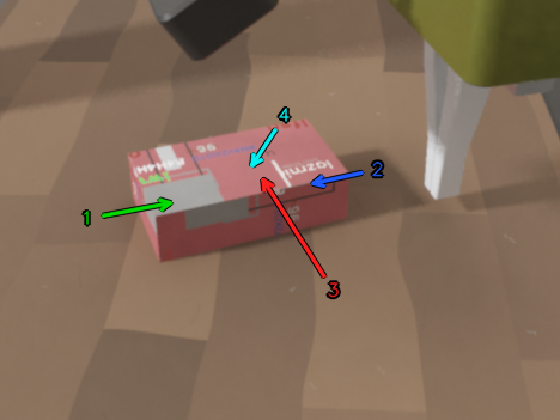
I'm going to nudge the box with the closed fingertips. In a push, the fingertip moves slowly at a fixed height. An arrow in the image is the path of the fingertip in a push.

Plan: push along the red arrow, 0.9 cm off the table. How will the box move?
It slides, and turns counterclockwise by about 30° (seen from above).

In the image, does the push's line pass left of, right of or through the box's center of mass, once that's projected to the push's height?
Right of it
